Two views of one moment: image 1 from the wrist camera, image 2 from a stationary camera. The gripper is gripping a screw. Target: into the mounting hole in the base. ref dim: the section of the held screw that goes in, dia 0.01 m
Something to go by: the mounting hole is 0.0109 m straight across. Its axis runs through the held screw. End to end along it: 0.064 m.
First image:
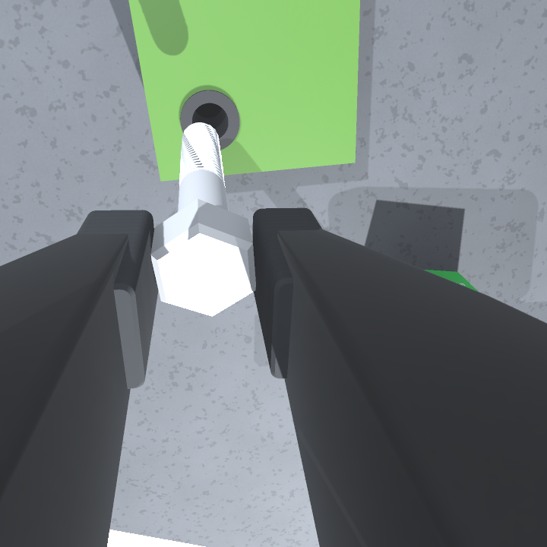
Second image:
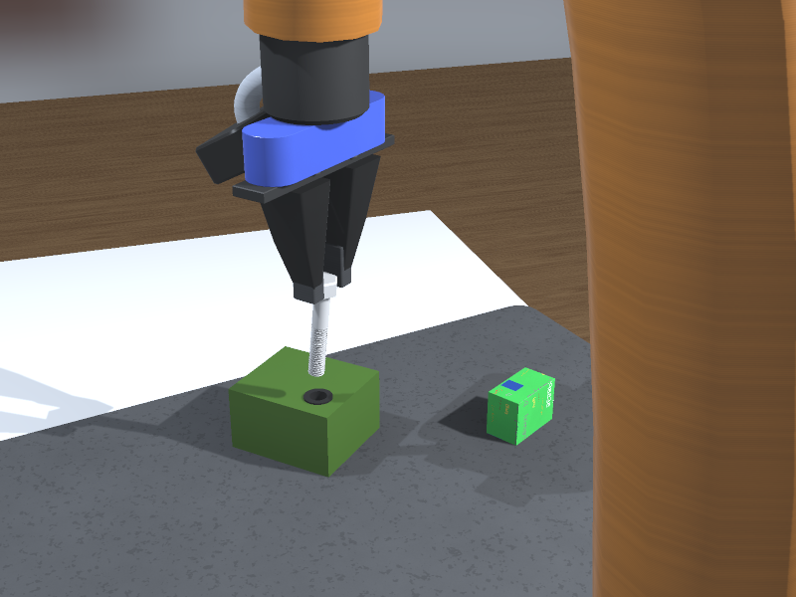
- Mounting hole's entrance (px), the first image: [210, 122]
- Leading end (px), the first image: [200, 139]
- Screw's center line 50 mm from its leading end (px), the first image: [204, 231]
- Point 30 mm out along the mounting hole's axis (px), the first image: [213, 144]
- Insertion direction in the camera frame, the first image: [-0.14, -0.47, 0.87]
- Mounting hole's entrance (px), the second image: [318, 395]
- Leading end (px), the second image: [316, 372]
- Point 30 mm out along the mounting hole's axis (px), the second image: [316, 352]
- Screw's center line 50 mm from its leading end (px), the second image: [321, 299]
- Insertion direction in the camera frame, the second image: [0.00, 0.90, 0.43]
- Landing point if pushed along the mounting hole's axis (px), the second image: [317, 398]
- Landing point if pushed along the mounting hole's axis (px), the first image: [200, 127]
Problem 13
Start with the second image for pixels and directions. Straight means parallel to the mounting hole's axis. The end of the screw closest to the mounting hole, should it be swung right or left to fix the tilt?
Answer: It should be swung right.
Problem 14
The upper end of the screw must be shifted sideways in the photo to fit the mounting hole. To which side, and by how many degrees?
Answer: Left, 5°
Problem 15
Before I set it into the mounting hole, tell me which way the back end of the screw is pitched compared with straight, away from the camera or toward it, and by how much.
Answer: Toward the camera by 4°
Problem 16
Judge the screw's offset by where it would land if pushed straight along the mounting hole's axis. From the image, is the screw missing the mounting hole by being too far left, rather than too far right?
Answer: Yes
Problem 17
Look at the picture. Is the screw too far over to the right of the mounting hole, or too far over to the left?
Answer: left
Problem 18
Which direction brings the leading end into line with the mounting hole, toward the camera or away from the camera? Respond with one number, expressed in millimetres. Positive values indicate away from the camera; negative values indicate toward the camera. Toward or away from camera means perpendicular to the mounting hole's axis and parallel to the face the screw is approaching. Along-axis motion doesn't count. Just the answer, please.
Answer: 3.4
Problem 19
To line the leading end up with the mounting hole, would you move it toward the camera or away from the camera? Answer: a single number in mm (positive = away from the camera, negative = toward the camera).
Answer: 3.4
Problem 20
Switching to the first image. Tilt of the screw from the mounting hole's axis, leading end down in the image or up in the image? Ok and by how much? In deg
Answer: Up, 7°
